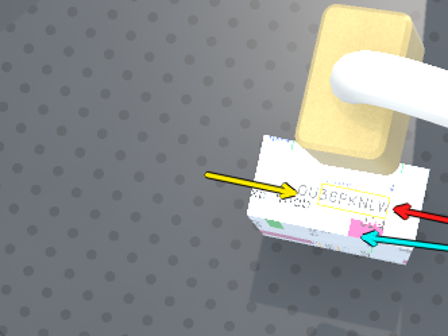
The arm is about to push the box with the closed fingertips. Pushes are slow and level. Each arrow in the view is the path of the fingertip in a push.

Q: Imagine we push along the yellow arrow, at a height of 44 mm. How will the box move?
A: It slides along with almost no turn.

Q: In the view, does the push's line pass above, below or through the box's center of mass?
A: Through it

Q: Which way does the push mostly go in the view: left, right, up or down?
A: right

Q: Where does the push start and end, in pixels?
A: From (207, 174) to (293, 193)
